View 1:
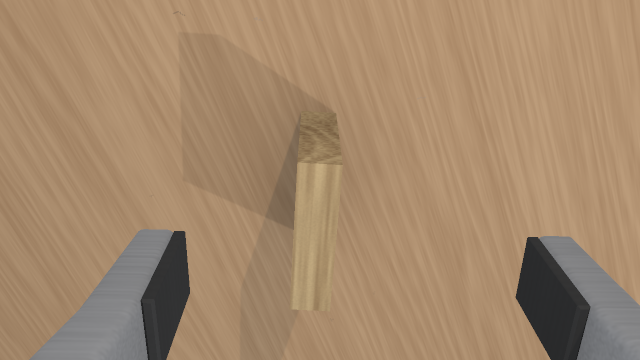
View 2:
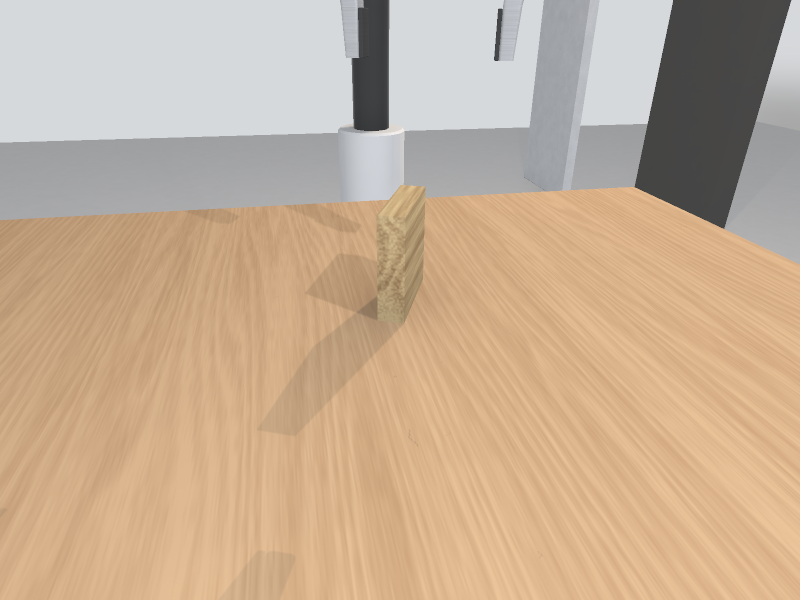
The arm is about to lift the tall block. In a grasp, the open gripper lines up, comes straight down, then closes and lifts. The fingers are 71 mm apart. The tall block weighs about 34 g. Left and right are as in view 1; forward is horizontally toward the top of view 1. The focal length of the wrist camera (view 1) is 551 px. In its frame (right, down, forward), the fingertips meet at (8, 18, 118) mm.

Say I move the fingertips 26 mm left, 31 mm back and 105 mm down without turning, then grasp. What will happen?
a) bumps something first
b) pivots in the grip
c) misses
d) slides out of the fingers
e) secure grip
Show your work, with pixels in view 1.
Open fingertips: (186, 191) and (359, 194)
Their height above the table: 27 mm
Way in: clear.
The fingers overlap it by 35 mm from their tips.
Width at the pads: 21 mm
Once gripped, the pads press on it head-on.
Weight: about 34 g
Center of mass: (314, 203), 3 mm horizontally from the middle of where it's gripped
The pads can hold that.
Answer: e
